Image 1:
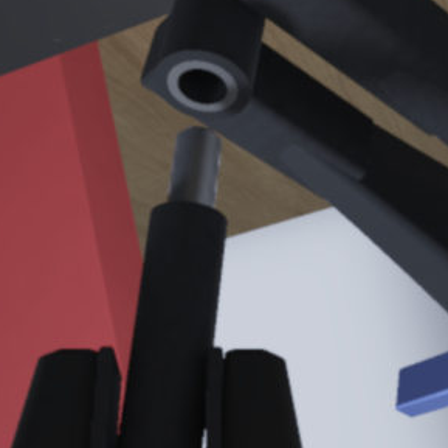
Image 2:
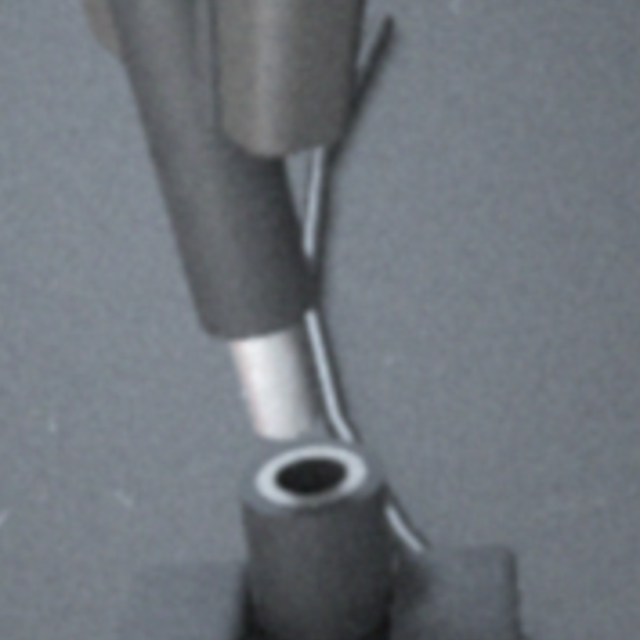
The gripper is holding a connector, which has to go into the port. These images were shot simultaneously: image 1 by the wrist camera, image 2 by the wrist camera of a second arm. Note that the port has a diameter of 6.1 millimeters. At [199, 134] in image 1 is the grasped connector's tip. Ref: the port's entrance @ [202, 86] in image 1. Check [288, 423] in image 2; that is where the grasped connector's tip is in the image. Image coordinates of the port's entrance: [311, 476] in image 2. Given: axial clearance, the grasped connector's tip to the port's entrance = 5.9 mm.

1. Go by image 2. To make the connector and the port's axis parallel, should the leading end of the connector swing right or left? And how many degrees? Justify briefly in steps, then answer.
Leading end at [288, 423]
30 mm back along its center line: [196, 73]
If it were straight, that would be at [241, 48]
The difference has a component of 46.3 px left
At about 14.86 px/mm, that's 46.3 / 14.86 = 3.1 mm
Its back end leans asin(3.1 / 30) = 6° that way, so its leading end points right
Final answer: left, 6 degrees

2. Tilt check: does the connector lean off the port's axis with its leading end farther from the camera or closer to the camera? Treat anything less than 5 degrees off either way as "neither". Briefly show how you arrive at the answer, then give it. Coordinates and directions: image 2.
If it were straight, the connector would be seen about 61° from end-on
It's seen about 54° from end-on
Its back end leans 61 - 54 = 7° closer to the camera, so its leading end points farther from the camera
Final answer: farther

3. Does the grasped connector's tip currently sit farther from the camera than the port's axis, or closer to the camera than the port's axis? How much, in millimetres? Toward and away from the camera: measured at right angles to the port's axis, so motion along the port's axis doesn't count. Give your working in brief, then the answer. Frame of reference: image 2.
Image 2: leading end at [288, 423], port at [311, 476]
Image 1: leading end at [199, 134], port at [202, 86]
Let g be the gap along the axis, d the offset away from image 2's camera, and s the offset to the right in image 2
s ≈ -1.2 mm
In image 2 it looks 4.3 mm out along the axis: 0.85 g + 0.52 d = 4.3
In image 1 it looks 1.0 mm across the axis (right is positive): -0.96 d + 0.28 s = 1.0
Solving: g = 5.9 mm, d = -1.4 mm
Final answer: closer, 1.4 mm
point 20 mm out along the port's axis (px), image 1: [169, 224]
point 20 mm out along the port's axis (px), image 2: [283, 247]
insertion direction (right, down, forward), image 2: [0.06, 0.91, 0.40]
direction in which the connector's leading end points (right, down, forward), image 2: [0.14, 0.84, 0.52]
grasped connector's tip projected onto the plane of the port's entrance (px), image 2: [296, 487]
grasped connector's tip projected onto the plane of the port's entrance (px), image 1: [208, 97]

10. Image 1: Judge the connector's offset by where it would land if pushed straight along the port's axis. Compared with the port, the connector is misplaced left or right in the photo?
Right
